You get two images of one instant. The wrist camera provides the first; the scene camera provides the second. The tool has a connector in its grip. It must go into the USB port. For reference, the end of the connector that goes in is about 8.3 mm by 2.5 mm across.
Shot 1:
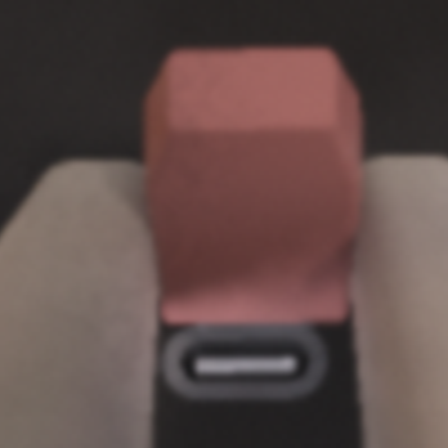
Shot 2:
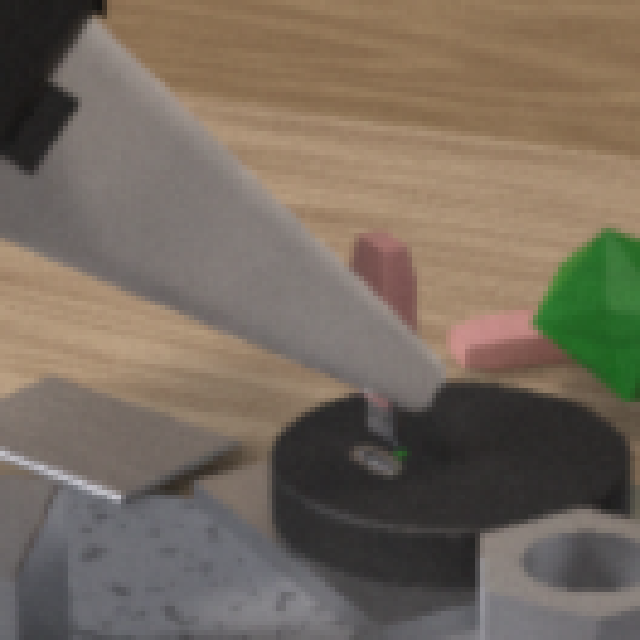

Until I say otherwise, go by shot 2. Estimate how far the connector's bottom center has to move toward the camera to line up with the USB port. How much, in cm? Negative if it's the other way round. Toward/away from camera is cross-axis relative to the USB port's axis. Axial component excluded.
0.0
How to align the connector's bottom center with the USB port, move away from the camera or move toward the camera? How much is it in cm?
0.0 cm
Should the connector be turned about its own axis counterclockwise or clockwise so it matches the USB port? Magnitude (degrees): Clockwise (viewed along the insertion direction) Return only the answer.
0°
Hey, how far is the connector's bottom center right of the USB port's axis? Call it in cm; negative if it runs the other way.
0.1
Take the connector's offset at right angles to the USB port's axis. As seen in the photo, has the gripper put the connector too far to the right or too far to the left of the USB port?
It has put it too far to the right.
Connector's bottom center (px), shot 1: x=255, y=319
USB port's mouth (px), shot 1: x=245, y=361
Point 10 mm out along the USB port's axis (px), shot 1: x=243, y=308
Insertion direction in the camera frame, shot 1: [-0.02, 0.41, 0.91]
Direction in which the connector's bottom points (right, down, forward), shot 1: [-0.02, 0.41, 0.91]
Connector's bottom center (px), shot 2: x=385, y=433
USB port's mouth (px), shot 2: x=376, y=460
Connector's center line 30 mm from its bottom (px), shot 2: x=382, y=260
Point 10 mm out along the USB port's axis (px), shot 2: x=375, y=403
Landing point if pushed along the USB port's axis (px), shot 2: x=385, y=460
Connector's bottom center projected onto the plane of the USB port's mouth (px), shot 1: x=255, y=344
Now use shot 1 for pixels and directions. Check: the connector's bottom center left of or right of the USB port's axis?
Right
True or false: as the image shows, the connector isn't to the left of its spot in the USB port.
True
